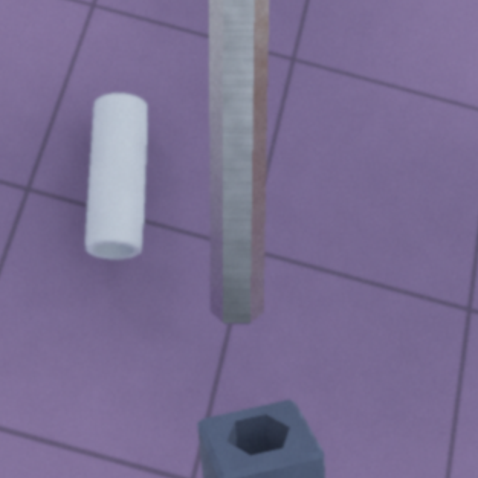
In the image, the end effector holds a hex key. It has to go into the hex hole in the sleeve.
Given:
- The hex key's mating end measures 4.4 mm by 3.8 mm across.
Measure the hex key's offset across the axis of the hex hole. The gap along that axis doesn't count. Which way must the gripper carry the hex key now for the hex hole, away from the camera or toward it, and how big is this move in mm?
Toward the camera, 5.2 mm.
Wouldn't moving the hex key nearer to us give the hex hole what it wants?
Yes
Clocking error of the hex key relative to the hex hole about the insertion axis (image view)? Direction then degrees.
CW 16 deg
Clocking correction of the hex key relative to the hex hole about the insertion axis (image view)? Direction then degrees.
CCW 16 deg
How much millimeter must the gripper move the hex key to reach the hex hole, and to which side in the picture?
1.0 mm to the right
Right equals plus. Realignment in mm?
1.0 mm
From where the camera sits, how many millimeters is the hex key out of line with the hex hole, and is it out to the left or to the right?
1.0 mm, to the left
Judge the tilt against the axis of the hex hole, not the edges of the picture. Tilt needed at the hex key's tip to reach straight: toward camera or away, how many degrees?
Away, 3°
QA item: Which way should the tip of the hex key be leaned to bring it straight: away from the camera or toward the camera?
The tip should be leaned 3° away from the camera.
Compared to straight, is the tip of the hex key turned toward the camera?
Yes
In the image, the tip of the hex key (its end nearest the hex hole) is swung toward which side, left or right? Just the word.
left
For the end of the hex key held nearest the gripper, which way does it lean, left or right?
right
